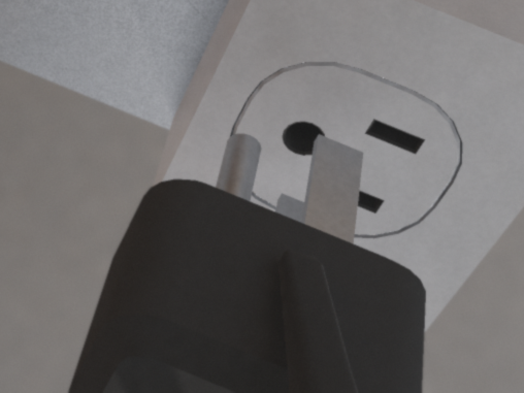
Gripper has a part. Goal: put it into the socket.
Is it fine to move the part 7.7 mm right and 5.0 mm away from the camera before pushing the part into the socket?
Not yet. Tilt the part's back end 5 degrees toward the camera, pivoting on its tip. Then make that move, and push it straight in.
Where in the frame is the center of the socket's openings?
(341, 154)
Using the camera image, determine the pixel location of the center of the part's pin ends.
(284, 160)
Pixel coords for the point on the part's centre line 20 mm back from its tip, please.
(263, 273)
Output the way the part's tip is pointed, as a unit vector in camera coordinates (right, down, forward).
[0.26, -0.60, 0.76]
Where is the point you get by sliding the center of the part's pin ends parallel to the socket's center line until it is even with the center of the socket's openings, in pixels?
(290, 119)
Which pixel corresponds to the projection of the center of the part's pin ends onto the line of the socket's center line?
(338, 196)
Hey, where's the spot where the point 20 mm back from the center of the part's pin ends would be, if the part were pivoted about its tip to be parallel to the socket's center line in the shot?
(268, 264)
